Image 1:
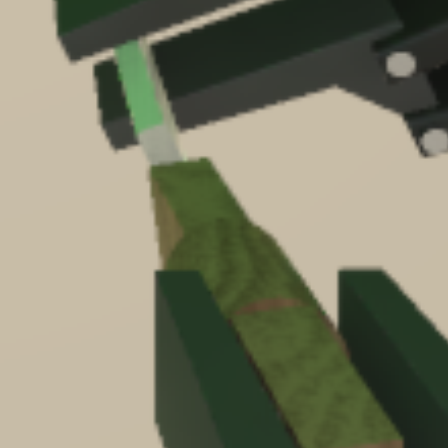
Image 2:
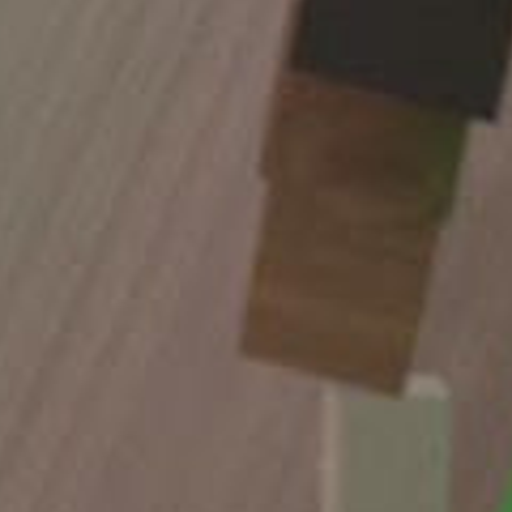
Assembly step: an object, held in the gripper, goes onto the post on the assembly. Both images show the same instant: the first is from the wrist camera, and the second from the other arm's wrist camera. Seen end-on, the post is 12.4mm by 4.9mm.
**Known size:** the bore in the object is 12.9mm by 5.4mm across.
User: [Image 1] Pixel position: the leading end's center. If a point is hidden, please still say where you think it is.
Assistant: [186, 216]
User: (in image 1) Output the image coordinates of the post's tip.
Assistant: [166, 161]
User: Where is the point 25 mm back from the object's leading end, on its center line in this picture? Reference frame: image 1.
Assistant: [240, 310]
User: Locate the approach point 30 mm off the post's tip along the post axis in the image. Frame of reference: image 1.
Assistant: [209, 303]
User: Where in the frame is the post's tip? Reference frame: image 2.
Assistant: [387, 385]
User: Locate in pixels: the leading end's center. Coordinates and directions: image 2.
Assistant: [319, 354]
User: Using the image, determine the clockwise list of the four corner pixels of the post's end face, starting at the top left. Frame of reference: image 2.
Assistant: [322, 374], [434, 374], [453, 396], [337, 396]
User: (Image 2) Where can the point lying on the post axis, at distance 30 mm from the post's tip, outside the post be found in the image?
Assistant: [393, 113]
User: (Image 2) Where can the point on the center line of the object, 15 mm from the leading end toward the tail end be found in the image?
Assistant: [344, 229]
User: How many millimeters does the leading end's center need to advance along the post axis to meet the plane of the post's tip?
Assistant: 3.2 mm
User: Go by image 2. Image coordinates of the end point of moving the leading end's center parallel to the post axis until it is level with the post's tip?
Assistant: [318, 382]
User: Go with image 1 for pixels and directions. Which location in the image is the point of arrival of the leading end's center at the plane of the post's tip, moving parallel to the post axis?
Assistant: [181, 202]
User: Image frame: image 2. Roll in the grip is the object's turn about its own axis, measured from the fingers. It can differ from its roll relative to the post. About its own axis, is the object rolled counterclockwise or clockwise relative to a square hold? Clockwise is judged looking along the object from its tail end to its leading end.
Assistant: counterclockwise
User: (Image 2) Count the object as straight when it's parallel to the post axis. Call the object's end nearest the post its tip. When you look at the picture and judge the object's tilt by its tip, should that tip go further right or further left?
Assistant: The tip should go further right.
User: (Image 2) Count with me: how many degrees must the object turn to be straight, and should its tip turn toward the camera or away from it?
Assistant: 5.7 degrees, toward the camera.
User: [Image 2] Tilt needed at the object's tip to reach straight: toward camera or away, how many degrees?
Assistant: Toward, 5.7°
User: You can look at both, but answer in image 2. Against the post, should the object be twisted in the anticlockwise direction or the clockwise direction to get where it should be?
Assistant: anticlockwise
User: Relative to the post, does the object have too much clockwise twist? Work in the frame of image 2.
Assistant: Yes.
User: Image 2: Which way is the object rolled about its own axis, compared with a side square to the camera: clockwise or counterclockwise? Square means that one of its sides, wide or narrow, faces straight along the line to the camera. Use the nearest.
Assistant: counterclockwise
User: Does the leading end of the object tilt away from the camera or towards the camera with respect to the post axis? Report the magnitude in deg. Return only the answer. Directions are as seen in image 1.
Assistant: away, 7.7°
